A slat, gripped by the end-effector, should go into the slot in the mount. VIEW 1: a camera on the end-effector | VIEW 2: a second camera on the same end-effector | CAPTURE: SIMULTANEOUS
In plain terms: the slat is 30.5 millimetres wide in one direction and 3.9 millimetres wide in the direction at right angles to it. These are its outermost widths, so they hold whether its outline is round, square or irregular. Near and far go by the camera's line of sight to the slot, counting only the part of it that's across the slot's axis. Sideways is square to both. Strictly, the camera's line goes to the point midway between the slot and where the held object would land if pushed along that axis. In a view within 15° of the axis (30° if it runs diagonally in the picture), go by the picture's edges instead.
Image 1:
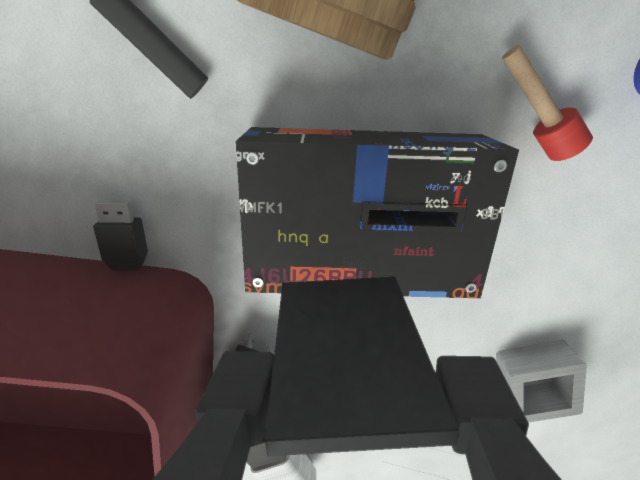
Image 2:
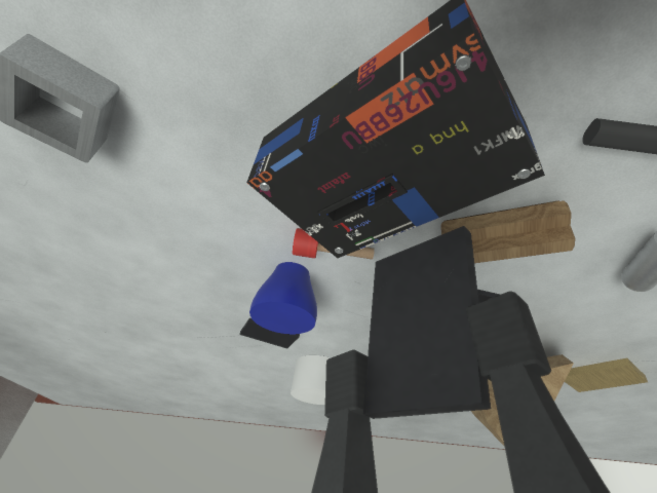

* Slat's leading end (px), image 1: (338, 285)
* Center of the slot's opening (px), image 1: (413, 218)
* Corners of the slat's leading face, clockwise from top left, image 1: (282, 282), (394, 276), (394, 288), (283, 294)
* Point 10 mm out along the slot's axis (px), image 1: (419, 229)
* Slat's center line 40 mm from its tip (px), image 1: (357, 408)
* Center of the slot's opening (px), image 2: (360, 203)
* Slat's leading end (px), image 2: (419, 248)
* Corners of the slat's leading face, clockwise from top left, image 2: (375, 261), (463, 225), (471, 232), (382, 267)
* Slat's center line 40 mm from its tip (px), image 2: (420, 382)
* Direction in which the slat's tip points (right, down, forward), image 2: [0.14, -0.78, 0.60]
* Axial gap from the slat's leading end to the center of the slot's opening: 38.6 mm
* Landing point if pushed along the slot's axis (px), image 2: (416, 164)
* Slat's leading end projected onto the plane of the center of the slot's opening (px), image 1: (333, 228)
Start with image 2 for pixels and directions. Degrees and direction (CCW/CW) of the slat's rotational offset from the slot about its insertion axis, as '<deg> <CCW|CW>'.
4 CCW
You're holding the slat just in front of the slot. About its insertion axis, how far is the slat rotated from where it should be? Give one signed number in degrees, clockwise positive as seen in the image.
-4°
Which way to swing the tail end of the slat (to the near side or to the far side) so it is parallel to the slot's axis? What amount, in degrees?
Near side, 1°
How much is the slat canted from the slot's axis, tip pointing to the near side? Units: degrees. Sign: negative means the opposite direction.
1
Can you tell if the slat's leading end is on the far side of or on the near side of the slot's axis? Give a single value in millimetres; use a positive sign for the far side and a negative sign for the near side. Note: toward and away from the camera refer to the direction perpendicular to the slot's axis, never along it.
-20.2
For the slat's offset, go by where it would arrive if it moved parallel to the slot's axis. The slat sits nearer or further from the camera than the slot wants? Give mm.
Nearer, 20.2 mm.
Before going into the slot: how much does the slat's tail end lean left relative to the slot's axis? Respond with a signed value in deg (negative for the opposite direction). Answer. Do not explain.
1
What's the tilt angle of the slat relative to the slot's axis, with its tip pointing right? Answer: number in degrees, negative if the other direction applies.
1
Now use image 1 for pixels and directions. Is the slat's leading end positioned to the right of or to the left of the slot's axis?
Left
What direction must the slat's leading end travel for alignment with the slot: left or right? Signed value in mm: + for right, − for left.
28.2
